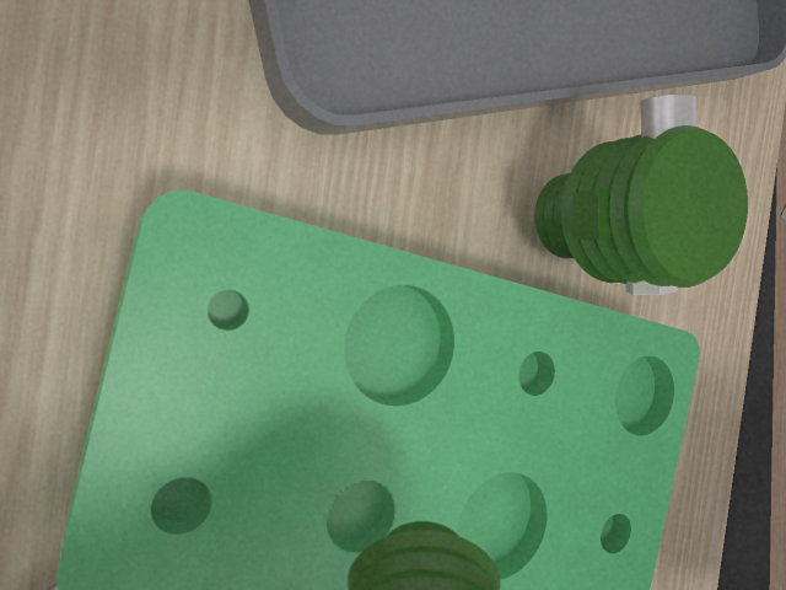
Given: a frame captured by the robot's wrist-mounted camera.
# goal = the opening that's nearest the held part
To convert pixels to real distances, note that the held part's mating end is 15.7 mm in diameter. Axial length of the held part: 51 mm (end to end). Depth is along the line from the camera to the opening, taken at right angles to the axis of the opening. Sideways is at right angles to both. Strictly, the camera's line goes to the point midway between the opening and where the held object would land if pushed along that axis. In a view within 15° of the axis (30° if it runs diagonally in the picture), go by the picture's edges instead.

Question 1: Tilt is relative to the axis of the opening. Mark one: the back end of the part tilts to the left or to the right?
left
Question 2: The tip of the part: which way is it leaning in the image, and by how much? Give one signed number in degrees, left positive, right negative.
-34°
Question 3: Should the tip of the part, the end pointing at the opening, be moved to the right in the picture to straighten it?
No
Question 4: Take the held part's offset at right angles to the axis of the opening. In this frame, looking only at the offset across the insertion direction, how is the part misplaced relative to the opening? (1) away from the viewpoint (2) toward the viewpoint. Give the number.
2
